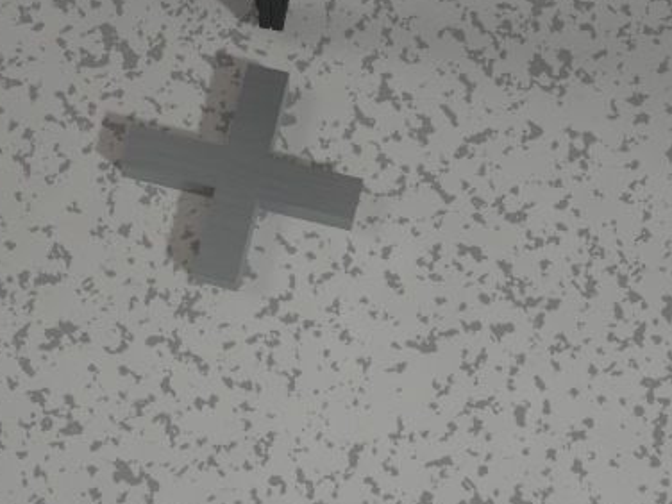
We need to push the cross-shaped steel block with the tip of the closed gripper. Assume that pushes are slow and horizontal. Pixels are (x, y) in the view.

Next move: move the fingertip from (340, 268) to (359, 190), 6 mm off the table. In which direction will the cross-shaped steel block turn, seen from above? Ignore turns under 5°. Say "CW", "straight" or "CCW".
CCW
